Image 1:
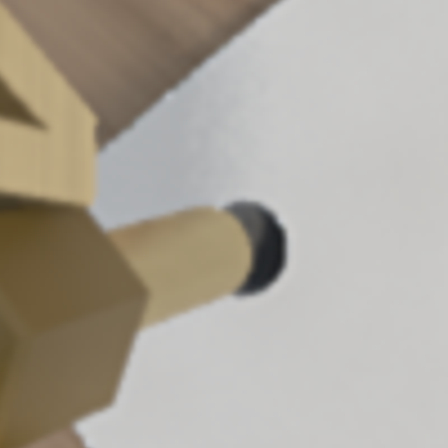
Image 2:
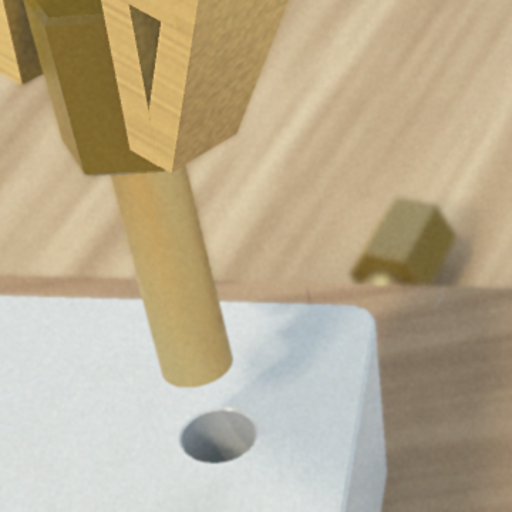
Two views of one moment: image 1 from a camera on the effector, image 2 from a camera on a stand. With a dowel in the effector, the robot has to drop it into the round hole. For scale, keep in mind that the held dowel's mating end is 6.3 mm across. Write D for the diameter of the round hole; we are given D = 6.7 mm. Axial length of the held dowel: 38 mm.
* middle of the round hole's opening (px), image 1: [241, 248]
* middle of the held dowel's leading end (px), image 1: [205, 253]
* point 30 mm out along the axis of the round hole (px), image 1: [47, 237]
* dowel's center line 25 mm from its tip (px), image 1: [30, 311]
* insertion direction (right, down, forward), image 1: [0.29, -0.07, 0.95]
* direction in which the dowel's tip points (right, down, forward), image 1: [0.30, -0.21, 0.93]
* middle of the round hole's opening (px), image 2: [218, 434]
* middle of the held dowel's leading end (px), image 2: [197, 365]
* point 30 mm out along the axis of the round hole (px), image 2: [181, 169]
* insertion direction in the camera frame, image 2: [0.04, 0.79, 0.62]
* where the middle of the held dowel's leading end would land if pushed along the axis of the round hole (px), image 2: [207, 437]
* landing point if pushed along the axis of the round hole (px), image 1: [252, 256]

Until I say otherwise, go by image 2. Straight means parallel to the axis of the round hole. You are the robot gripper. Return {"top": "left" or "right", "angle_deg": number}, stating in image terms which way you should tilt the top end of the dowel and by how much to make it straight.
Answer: {"top": "right", "angle_deg": 5}

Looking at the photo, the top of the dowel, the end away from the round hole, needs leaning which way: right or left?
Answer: right

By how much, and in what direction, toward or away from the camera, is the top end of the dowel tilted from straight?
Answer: 7° away from the camera

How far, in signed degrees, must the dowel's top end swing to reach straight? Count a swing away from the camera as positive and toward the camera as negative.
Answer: -7°

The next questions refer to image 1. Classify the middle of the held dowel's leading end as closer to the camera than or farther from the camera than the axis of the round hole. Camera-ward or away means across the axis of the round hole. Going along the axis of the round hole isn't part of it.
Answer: closer

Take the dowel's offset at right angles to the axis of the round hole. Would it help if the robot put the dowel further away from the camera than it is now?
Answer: Yes
